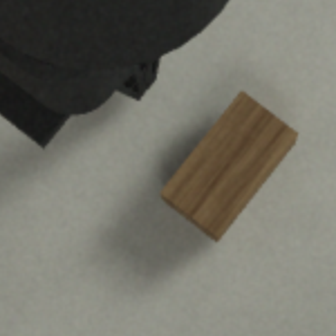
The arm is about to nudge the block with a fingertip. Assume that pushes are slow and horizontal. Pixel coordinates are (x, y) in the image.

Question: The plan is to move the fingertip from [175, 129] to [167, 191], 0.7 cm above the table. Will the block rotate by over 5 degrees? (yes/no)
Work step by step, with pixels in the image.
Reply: In the image, it goes mostly down.
The center of mass is at [229, 167].
The push's line passes left of the center of mass.
Pushing down, left of the center of mass, turns it counterclockwise.
Answer: yes
